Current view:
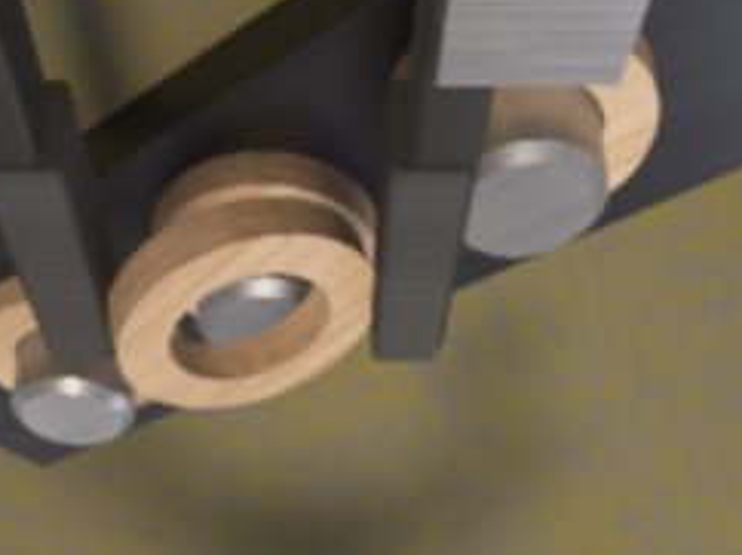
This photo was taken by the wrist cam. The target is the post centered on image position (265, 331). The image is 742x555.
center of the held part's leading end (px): (237, 292)
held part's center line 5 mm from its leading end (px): (246, 318)
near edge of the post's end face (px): (266, 296)
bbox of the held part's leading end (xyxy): [107, 194, 362, 371]
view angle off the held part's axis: 54°
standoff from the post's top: 7 mm
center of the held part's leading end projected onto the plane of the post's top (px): (238, 254)
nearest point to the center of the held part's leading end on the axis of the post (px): (264, 367)
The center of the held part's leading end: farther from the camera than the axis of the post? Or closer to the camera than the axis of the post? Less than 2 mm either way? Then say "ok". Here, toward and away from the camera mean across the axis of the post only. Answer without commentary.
closer
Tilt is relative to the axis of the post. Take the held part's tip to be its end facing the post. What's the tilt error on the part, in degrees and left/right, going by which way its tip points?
17° left
